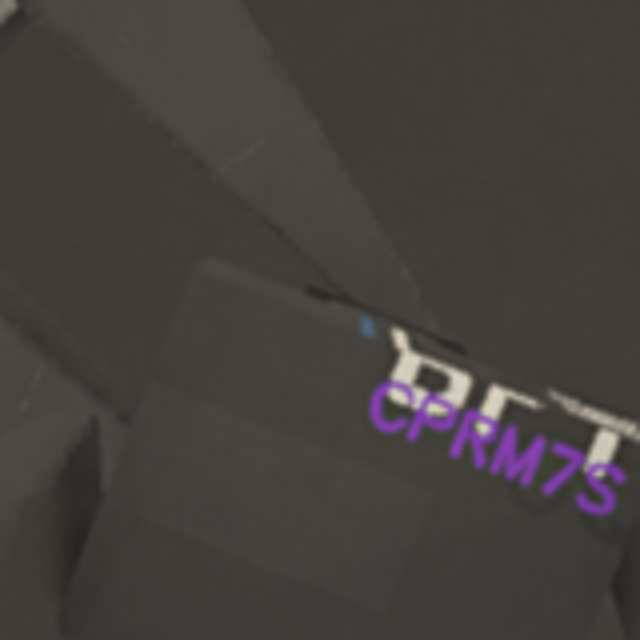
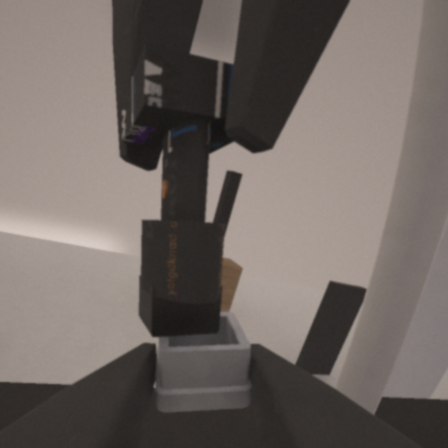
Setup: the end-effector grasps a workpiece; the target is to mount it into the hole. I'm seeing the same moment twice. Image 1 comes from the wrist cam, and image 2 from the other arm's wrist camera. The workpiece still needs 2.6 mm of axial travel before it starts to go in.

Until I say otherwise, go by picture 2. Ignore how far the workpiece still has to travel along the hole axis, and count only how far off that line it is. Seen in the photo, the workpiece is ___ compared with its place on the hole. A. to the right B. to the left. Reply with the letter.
B

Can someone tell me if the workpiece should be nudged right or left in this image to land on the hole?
It should be nudged right.

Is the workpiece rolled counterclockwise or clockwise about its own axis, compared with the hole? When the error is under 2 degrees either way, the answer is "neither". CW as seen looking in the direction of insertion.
counterclockwise

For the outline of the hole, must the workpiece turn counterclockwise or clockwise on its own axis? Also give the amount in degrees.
13 degrees clockwise

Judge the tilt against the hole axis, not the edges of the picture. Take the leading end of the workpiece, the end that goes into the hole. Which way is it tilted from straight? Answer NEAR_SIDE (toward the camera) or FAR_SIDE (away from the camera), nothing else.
NEAR_SIDE

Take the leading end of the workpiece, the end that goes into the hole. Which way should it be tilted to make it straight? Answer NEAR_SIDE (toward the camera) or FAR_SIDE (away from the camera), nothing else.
FAR_SIDE

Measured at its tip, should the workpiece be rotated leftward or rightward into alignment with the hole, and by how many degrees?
Rightward, 3°

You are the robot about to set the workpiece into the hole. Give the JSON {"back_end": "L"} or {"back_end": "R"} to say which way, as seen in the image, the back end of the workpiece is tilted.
{"back_end": "R"}

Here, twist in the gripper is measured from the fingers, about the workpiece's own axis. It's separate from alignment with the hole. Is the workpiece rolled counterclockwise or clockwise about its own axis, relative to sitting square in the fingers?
clockwise

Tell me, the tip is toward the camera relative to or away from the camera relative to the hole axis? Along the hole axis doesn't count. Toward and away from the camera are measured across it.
toward

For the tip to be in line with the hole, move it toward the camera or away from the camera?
away
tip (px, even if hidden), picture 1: [353, 388]
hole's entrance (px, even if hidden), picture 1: [328, 444]
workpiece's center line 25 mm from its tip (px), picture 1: [353, 423]
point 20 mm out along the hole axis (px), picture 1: [312, 457]
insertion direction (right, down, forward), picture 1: [0.11, 0.07, 0.99]
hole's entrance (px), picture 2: [200, 329]
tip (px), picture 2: [176, 325]
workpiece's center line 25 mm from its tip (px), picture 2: [179, 256]
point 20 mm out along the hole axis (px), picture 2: [201, 278]
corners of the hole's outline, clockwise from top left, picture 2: [167, 317], [226, 315], [239, 343], [168, 346]
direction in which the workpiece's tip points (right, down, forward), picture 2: [-0.05, 0.97, 0.22]
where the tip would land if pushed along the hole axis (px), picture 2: [176, 332]
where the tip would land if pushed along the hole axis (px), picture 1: [355, 387]

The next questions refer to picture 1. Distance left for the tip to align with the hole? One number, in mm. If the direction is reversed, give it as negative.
+4.0

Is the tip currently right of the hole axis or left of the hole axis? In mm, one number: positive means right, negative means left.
+4.0
